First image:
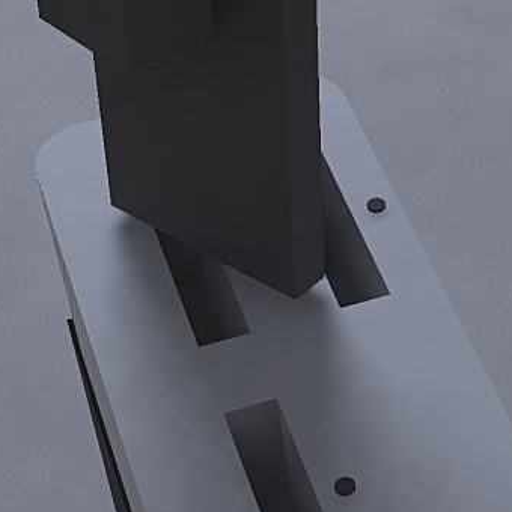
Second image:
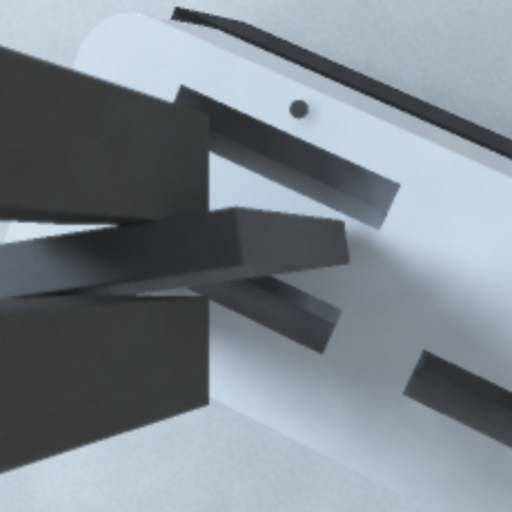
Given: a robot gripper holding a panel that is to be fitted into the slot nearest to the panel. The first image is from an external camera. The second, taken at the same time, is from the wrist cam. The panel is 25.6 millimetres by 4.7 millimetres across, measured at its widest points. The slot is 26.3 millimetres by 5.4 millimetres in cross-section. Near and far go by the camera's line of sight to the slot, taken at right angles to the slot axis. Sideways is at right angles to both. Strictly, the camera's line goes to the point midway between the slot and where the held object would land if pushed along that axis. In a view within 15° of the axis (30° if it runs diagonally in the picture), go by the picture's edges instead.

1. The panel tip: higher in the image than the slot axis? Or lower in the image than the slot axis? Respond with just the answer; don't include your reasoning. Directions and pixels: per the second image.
higher

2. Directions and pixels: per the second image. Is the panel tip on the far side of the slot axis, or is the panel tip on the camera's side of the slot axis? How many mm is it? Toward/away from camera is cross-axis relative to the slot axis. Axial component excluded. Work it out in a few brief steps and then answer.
The second image: leading end at (232, 259), slot at (224, 280)
The first image: leading end at (215, 241), slot at (191, 255)
Let g be the gap along the axis, d the offset away from the second image's camera, and s the offset downward in the second image
s ≈ -1.7 mm
In the second image it looks -1.8 mm out along the axis: 0.28 g + 0.96 d + 0.02 s = -1.8
In the first image it looks 1.0 mm out along the axis: 0.73 g + 0.38 d - 0.57 s = 1.0
Solving: g = 1.2 mm, d = -2.2 mm
Answer: camera's side, 2.2 mm

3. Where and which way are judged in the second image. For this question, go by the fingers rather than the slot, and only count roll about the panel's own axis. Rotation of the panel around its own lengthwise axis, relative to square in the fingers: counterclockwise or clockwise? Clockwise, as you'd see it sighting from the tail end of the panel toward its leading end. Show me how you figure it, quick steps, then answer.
Across its leading end, its midline runs from (229, 237) to (235, 280)
Square in the fingers, that would run from (232, 237) to (232, 280)
So it's rolled about 8° counterclockwise
Answer: counterclockwise

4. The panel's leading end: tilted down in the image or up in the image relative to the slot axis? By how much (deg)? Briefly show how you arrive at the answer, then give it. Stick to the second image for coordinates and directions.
Leading end at (232, 259)
30 mm back along its center line: (139, 258)
If it were straight, that would be at (148, 294)
The difference has a component of 36.5 px up in the image
At about 11.28 px/mm, that's 36.5 / 11.28 = 3.2 mm
Its tail end leans asin(3.2 / 30) = 6° that way, so its leading end points down in the image
Answer: down, 6°

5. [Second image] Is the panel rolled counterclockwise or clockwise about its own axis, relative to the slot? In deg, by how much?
counterclockwise, 34°
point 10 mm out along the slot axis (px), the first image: (178, 184)
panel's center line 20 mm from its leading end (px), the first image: (203, 80)
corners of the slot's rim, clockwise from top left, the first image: (137, 183), (185, 171), (250, 332), (198, 347)
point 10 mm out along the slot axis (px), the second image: (199, 291)
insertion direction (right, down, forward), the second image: [0.29, -0.11, 0.95]
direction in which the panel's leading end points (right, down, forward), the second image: [0.32, 0.00, 0.95]
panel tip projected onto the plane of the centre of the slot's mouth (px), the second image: (234, 258)
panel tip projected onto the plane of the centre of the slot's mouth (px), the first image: (217, 249)
